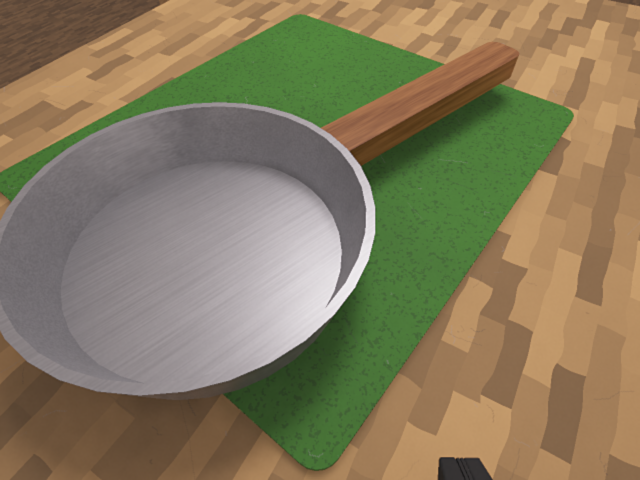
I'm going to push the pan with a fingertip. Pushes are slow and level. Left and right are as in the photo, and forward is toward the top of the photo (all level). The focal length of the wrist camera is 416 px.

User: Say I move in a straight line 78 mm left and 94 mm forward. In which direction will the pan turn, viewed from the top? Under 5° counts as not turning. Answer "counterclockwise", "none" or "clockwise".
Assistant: none

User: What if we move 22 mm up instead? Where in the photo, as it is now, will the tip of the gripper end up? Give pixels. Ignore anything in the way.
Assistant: [480, 458]
